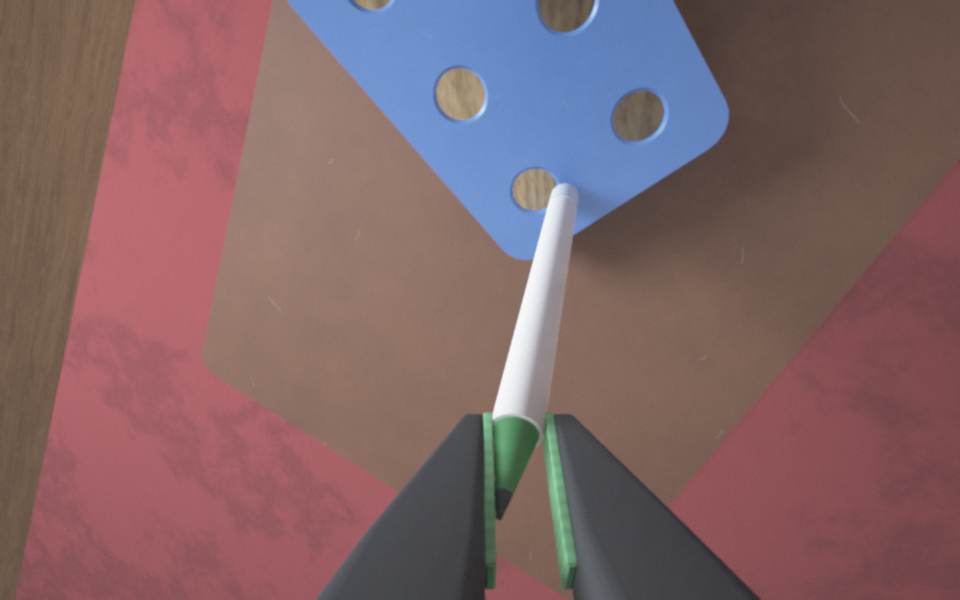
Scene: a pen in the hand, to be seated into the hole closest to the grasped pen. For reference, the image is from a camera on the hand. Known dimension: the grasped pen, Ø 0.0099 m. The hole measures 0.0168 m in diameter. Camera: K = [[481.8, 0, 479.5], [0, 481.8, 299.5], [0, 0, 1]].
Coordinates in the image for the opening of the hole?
(535, 191)
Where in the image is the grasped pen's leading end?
(564, 195)
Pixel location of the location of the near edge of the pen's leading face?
(564, 185)
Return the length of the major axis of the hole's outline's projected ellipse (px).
45 px
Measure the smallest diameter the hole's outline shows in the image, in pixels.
42 px
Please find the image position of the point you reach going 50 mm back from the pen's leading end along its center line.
(551, 262)
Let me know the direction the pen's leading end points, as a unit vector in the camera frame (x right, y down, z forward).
[0.22, -0.56, 0.80]
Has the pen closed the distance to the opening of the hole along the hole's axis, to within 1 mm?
yes
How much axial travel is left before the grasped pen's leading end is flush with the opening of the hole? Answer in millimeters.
0.7 mm
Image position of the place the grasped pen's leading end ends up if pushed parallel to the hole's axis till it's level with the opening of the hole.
(564, 194)
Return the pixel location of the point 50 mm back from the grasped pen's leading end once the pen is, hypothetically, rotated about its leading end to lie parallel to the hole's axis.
(573, 263)
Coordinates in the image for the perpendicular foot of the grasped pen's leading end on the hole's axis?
(535, 192)
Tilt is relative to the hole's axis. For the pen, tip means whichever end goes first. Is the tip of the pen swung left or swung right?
It's swung right.
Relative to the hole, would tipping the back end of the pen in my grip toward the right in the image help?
Yes
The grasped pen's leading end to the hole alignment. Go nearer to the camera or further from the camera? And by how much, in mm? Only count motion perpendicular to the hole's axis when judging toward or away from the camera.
nearer, 2.4 mm
